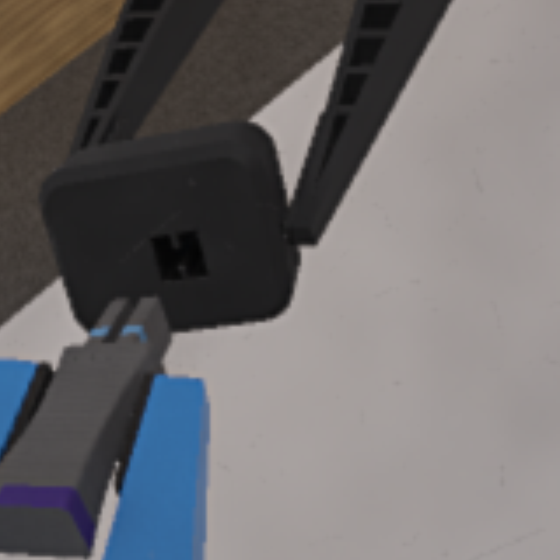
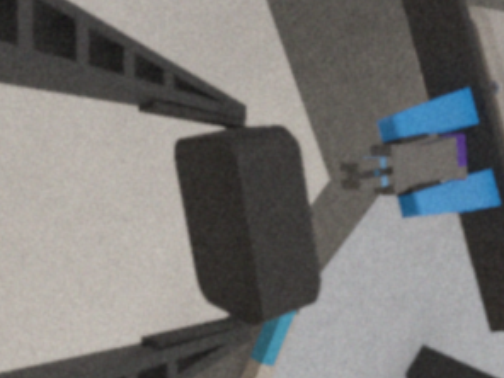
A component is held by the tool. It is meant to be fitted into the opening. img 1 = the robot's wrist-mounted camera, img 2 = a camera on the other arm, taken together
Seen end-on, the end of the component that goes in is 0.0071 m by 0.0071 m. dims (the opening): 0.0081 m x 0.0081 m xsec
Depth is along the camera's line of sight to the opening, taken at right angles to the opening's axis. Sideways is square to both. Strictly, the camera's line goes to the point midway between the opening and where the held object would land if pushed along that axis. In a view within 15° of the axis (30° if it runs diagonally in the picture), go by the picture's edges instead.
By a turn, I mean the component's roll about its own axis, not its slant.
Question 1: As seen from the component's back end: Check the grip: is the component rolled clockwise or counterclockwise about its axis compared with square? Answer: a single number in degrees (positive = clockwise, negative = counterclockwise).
-12
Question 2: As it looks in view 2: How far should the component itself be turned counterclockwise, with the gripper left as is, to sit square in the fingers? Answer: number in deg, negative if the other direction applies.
12
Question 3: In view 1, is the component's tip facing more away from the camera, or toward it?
Away
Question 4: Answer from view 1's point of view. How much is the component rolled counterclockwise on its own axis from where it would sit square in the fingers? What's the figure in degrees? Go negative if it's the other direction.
12
